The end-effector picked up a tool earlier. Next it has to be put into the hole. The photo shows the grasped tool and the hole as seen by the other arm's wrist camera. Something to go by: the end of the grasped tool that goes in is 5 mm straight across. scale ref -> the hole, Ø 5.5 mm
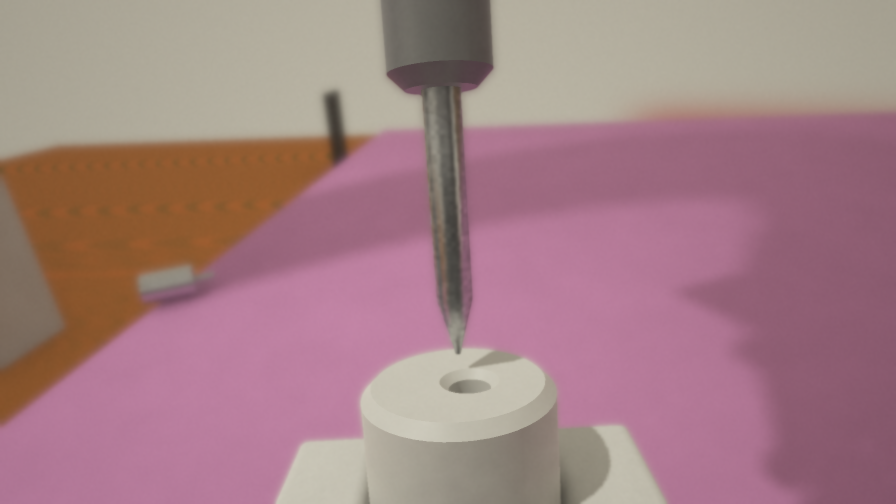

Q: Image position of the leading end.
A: [458, 353]
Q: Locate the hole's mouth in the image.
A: [469, 380]
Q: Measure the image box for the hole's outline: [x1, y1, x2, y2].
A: [448, 371, 490, 389]
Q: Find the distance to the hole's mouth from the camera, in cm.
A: 6.5 cm
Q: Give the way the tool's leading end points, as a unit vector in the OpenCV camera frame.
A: [0.06, 0.98, 0.16]
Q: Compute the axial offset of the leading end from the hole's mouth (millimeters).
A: 2.4 mm
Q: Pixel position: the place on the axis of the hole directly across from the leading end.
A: [468, 362]
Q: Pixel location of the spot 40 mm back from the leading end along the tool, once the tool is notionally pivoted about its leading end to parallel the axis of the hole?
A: [437, 37]
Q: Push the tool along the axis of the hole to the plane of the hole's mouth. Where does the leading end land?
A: [459, 370]
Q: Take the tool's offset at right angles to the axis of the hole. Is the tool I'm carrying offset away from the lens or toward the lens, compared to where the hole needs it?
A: It's offset away from the lens.
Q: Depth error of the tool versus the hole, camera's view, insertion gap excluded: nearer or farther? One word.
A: farther
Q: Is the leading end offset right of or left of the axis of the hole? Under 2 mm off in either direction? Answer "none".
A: none
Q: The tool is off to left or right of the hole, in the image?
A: Left
